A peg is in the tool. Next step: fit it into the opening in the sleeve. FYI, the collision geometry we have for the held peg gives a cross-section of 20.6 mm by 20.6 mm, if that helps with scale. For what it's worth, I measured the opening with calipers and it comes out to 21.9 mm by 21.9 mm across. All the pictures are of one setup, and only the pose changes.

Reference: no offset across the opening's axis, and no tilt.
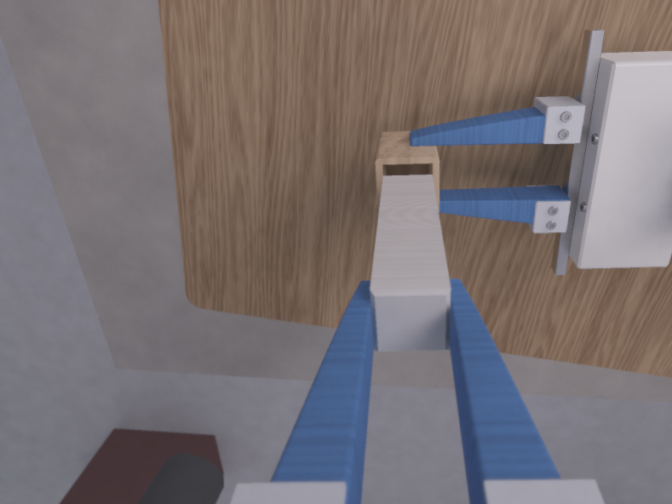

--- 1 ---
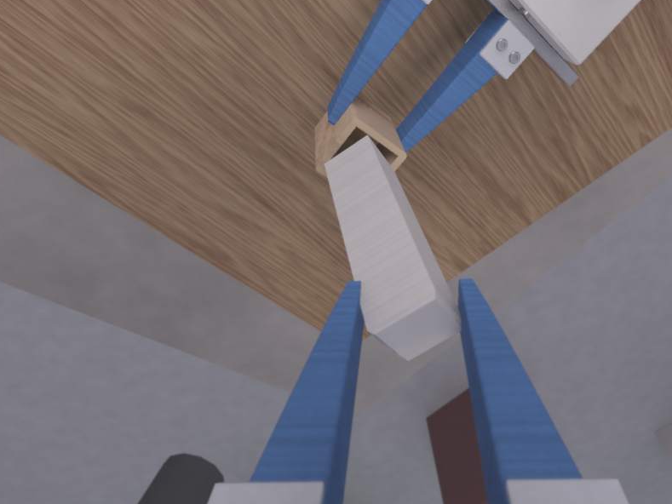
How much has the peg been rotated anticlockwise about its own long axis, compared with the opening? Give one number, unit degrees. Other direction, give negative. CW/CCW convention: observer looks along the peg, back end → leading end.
-18.6
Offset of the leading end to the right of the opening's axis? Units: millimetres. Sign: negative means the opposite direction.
-1.2
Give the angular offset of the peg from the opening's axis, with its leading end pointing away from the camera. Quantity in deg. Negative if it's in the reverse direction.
-7.2
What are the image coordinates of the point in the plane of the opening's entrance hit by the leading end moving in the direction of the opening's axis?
(358, 159)
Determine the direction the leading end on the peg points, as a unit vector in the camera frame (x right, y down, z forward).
[-0.26, -0.62, 0.74]

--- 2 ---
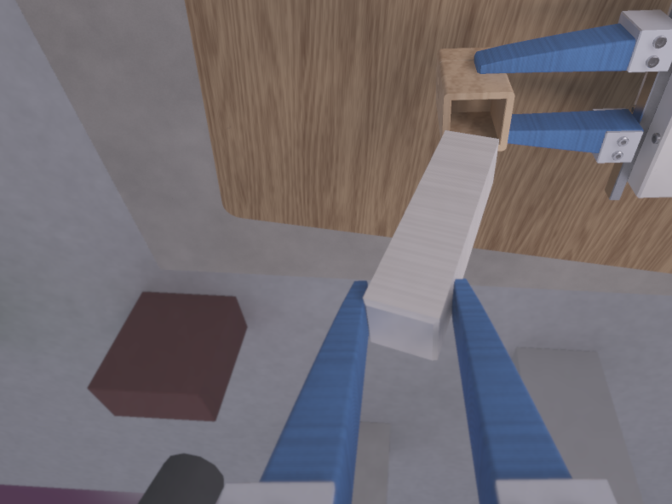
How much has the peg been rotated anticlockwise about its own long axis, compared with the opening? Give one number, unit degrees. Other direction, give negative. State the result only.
0.0
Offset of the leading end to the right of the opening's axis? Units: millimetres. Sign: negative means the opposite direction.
-5.0
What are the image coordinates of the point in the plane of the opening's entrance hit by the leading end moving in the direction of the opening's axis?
(465, 129)
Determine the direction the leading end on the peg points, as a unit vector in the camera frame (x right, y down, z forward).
[0.33, -0.67, 0.67]

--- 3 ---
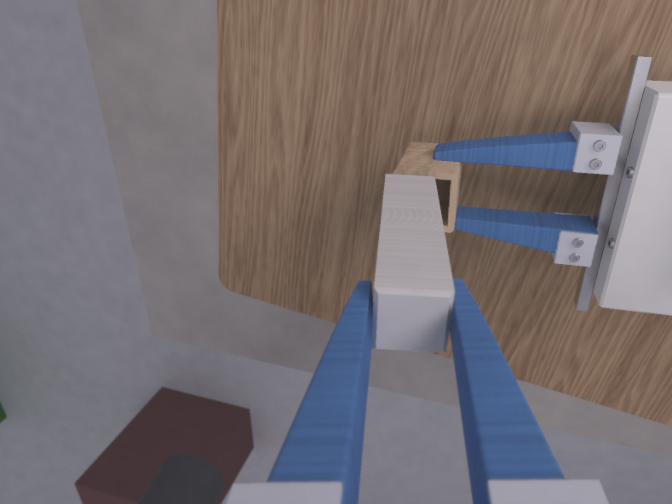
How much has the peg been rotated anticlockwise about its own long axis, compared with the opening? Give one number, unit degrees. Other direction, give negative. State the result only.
-2.2
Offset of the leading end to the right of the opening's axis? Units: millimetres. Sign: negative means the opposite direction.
-7.1
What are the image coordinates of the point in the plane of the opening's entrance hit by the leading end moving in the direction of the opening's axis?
(410, 192)
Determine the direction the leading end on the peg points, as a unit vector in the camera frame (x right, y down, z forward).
[0.01, -0.44, 0.90]

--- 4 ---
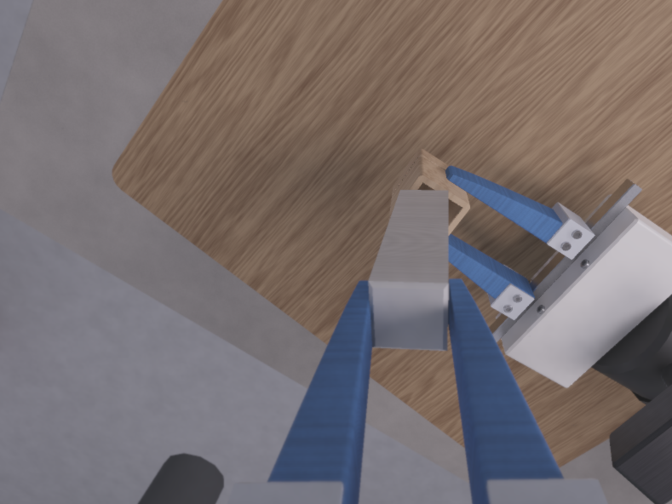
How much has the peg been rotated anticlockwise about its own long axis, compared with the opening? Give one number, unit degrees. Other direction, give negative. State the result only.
34.5
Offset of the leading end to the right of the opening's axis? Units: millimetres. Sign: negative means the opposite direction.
-2.0
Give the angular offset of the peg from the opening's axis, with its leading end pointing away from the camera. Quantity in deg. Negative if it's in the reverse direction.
4.6
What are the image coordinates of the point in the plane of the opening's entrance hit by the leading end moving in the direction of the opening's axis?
(424, 202)
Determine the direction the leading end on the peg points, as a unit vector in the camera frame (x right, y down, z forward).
[0.10, -0.35, 0.93]

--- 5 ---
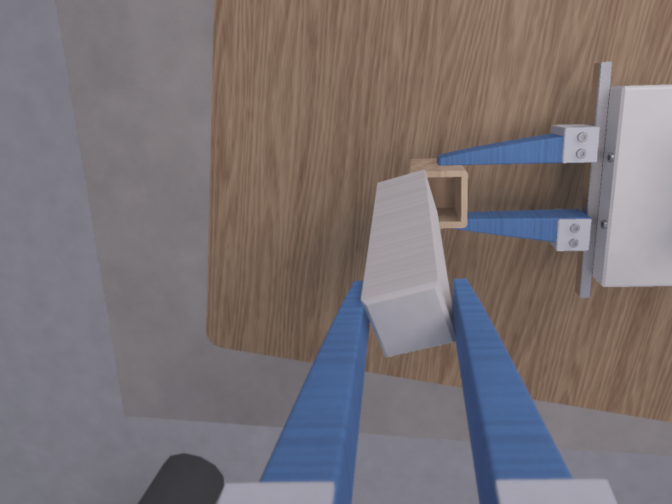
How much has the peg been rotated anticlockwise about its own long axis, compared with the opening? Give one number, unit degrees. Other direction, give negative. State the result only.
15.4
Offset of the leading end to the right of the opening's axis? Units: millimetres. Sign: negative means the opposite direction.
-14.4
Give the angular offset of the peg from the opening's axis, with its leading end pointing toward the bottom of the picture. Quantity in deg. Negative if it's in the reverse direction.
-10.7
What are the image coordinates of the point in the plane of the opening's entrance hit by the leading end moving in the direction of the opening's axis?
(408, 186)
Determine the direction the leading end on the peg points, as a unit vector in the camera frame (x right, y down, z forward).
[0.01, -0.44, 0.90]

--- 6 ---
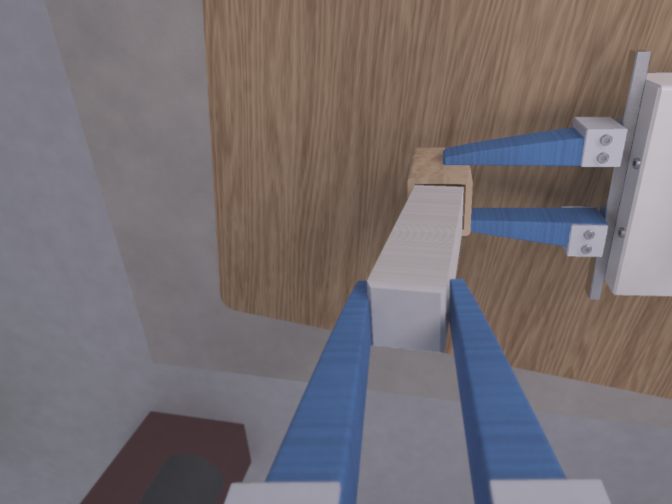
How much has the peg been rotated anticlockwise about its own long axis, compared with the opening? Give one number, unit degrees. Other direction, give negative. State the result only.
0.0
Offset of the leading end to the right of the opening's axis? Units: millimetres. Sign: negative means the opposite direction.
-0.2
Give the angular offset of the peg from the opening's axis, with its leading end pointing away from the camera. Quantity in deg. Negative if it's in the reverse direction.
4.1
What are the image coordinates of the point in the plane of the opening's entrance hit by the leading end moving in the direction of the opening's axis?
(439, 202)
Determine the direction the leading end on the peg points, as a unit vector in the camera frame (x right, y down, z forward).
[0.19, -0.37, 0.91]

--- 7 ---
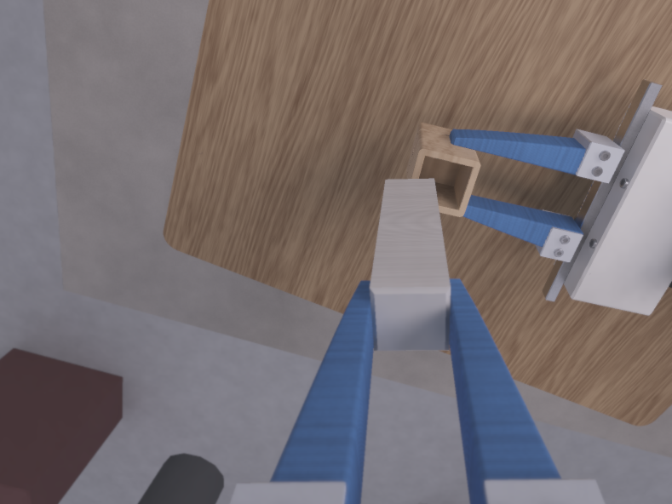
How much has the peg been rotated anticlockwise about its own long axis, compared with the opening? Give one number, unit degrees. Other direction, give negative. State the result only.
15.1
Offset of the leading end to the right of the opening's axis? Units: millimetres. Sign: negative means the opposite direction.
-14.5
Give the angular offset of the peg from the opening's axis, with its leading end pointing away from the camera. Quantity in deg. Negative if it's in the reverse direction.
2.4
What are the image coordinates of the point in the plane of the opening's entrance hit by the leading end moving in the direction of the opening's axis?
(410, 189)
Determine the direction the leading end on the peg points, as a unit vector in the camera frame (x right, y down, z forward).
[0.02, -0.42, 0.91]
